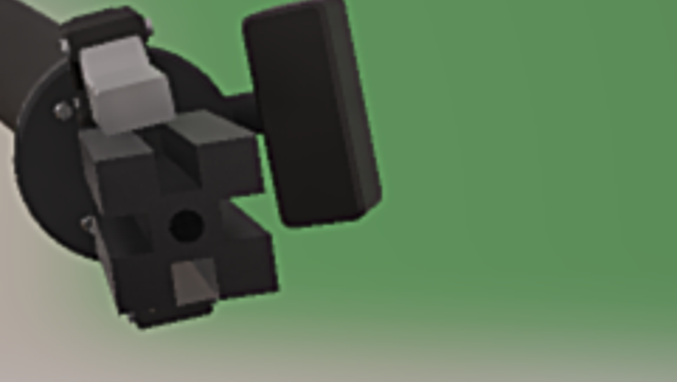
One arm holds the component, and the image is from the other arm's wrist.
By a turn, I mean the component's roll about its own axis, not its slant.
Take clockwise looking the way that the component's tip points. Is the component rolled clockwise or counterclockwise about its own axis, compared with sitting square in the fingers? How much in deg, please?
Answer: counterclockwise, 5°
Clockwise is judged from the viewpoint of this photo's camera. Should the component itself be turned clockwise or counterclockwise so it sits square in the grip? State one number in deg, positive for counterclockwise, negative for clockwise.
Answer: 5
